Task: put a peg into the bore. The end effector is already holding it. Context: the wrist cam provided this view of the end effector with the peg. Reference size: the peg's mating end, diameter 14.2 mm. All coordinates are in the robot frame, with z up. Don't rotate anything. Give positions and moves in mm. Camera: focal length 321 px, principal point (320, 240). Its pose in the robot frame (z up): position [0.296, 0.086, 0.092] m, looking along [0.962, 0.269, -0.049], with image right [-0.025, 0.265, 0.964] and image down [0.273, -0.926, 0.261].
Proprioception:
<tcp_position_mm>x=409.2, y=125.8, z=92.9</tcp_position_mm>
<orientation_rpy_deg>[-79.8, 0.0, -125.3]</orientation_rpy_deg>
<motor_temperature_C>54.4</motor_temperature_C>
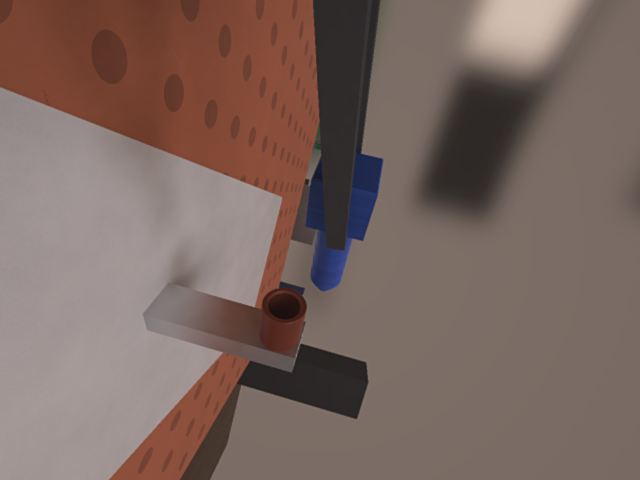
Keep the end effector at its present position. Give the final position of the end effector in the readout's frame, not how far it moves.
x=409.2, y=125.8, z=92.9

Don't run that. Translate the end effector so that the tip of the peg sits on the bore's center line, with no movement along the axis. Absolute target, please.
x=413.1, y=131.3, z=74.8
